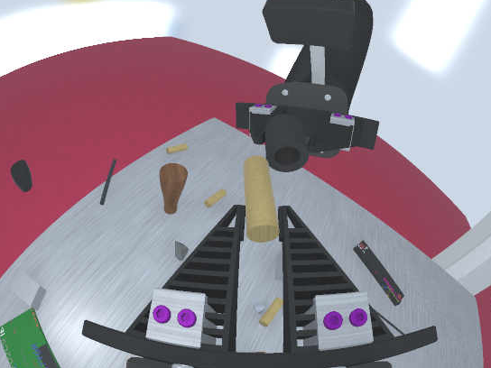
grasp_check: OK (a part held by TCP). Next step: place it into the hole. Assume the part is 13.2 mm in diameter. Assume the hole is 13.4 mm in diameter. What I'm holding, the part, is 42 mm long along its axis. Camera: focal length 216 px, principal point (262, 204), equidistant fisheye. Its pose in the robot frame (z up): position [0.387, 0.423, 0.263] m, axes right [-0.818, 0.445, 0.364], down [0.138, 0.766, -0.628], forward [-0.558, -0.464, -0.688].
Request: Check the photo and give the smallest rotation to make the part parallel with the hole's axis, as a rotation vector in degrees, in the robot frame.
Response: [-5, 2, -3]
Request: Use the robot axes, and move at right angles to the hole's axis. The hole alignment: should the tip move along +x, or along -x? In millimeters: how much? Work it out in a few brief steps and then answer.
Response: Move right ≈ 16.4 mm, along [-0.80, 0.44, 0.42]
Move farther from the camera ≈ -3.6 mm, along [-0.43, 0.09, -0.90]
x: 16.4 × -0.8 + -3.6 × -0.43 = -11.6 mm
Answer: 11.6 mm -x
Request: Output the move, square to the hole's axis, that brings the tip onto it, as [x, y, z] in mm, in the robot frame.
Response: [-11.5, 6.9, 10.1]
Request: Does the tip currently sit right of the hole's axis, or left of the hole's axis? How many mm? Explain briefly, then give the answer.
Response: Tip at (255, 165), hole at (287, 157)
Gap along the axis ≈ 1.5 mm
Pushed straight in, it lands at (256, 163)
Its miss has a component of 31.7 px left
Scale that way ≈ 1.93 px/mm
Offset = 31.7 / 1.93 = 16.4 mm
Answer: 16.4 mm left
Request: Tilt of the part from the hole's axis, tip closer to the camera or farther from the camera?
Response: Farther
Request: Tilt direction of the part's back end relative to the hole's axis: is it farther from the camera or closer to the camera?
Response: Closer
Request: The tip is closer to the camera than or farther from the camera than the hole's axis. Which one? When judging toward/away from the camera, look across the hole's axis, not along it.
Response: Farther
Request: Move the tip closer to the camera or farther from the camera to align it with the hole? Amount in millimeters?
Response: 3.6 mm closer
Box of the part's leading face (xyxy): [243, 155, 268, 174]
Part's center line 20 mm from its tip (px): (258, 193)
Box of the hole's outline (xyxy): [274, 147, 300, 166]
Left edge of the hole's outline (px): (274, 157)
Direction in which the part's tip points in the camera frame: [-0.09, -0.77, 0.63]
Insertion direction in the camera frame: [0.00, -0.82, 0.57]
